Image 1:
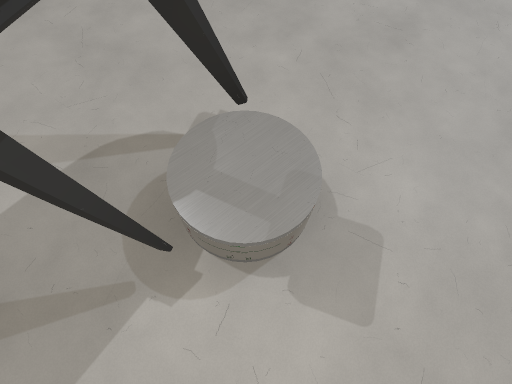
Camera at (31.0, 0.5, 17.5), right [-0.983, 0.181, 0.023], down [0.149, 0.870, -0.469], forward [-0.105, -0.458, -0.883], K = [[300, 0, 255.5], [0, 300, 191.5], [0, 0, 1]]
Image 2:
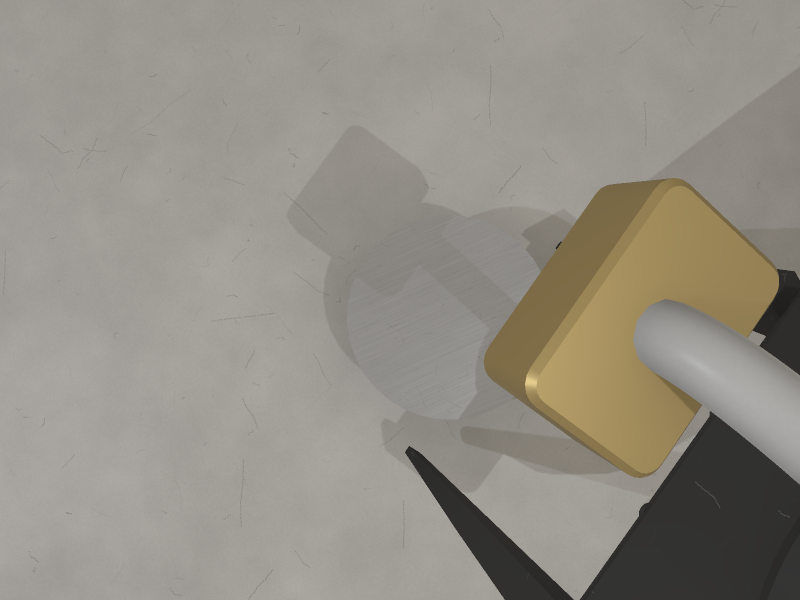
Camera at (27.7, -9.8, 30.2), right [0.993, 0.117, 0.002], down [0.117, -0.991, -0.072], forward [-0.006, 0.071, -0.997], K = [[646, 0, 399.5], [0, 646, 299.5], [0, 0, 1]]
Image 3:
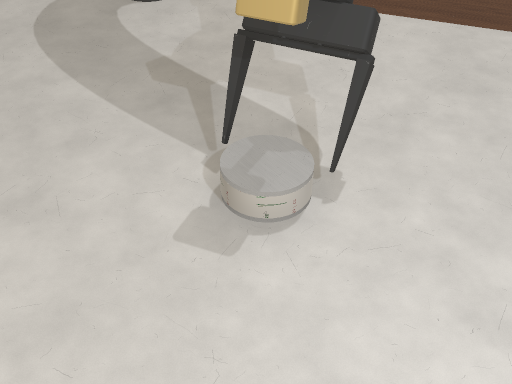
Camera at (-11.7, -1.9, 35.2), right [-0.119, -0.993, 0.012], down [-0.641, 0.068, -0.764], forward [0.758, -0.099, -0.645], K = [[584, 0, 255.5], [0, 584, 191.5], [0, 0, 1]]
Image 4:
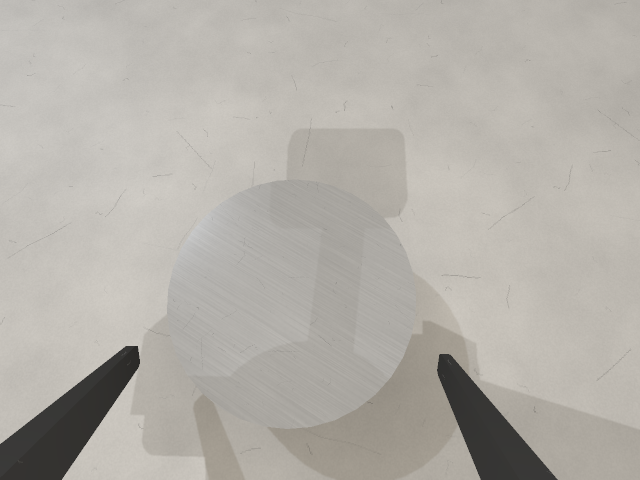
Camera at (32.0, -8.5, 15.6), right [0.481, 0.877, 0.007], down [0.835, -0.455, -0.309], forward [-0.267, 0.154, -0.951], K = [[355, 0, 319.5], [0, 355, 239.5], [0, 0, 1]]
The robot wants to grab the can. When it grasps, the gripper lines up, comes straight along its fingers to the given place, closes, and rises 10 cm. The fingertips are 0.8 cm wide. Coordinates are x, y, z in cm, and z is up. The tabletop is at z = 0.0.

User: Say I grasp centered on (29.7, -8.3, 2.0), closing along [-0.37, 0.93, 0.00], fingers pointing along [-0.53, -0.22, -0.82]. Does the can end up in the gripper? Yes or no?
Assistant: Yes
